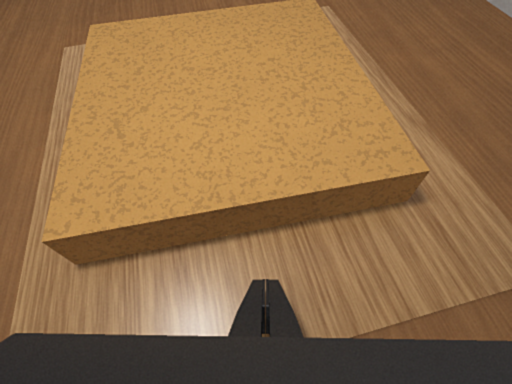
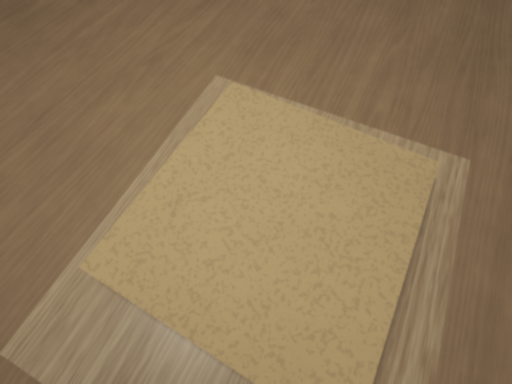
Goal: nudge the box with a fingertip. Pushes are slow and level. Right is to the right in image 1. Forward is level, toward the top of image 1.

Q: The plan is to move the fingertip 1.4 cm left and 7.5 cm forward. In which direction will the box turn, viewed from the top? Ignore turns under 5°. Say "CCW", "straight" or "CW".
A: straight
